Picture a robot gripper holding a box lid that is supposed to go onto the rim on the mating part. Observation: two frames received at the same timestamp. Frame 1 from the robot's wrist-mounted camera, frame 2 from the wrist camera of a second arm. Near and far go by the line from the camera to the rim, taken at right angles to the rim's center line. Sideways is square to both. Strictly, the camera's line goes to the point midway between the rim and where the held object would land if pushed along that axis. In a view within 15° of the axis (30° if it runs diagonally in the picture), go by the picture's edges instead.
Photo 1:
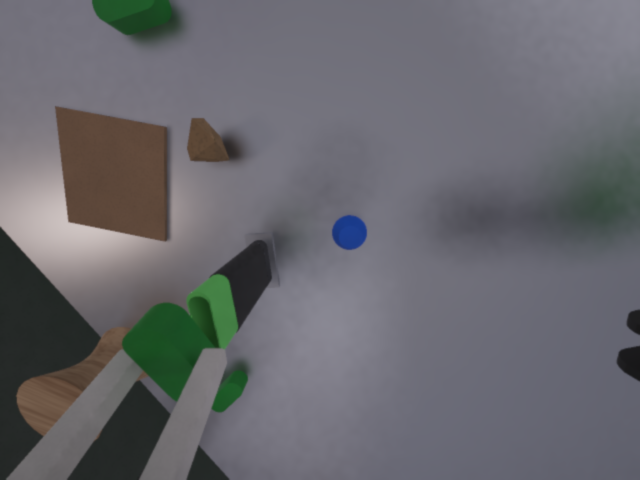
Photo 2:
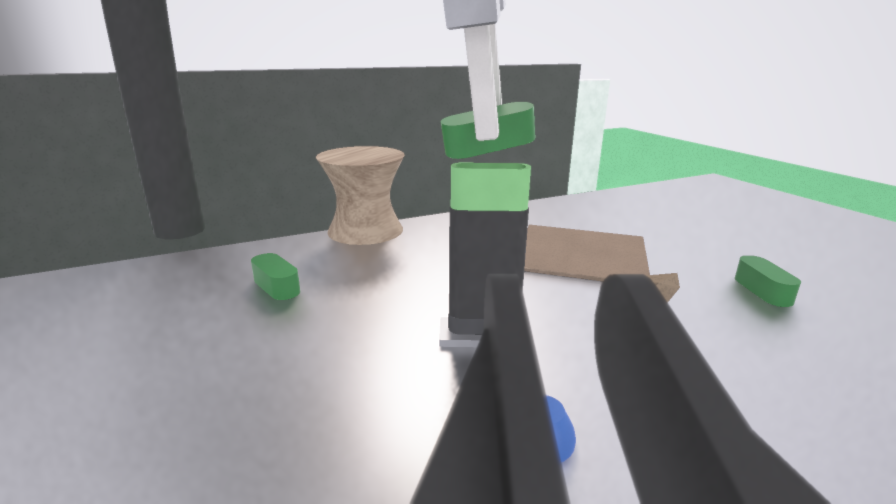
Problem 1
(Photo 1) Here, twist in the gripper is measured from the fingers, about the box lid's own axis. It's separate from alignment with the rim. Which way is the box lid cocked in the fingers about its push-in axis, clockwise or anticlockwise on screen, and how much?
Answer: anticlockwise, 24.1°
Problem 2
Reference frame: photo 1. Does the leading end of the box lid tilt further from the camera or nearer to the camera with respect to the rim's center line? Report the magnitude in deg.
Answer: nearer, 0.6°
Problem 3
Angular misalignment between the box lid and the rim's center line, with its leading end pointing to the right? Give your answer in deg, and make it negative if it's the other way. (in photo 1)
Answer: -10.8
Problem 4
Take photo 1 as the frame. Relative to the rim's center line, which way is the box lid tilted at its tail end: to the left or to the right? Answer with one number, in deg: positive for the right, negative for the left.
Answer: 10.8
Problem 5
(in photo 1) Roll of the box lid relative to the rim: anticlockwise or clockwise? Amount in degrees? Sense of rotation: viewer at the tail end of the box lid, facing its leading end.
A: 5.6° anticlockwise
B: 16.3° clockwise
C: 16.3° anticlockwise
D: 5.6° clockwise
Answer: C
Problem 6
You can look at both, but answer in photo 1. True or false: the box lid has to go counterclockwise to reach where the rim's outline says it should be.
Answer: False.
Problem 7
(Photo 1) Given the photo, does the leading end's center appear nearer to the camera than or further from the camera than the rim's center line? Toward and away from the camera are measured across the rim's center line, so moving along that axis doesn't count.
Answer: further
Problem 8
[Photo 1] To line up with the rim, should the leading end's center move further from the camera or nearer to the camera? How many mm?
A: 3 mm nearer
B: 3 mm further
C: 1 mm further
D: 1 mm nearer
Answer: A
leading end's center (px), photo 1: (187, 339)
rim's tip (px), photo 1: (204, 327)
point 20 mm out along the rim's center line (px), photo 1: (179, 355)
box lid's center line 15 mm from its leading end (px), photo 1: (171, 367)
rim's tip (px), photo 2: (490, 165)
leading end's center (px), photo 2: (490, 145)
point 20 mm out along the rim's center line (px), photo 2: (492, 125)
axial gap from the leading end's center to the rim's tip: 9 mm
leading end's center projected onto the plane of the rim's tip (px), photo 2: (489, 164)
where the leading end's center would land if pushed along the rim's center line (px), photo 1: (198, 327)
